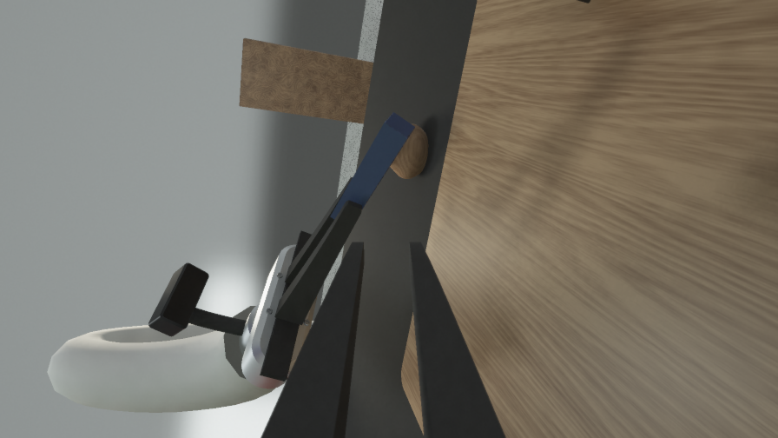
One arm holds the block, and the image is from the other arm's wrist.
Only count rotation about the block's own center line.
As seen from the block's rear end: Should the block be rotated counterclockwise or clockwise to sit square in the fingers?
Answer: Clockwise
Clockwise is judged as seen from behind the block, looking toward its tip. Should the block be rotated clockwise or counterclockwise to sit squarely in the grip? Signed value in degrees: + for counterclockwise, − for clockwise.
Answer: -19
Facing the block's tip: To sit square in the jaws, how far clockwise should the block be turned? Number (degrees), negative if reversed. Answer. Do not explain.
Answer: -19
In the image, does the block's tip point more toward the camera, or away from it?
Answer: Toward
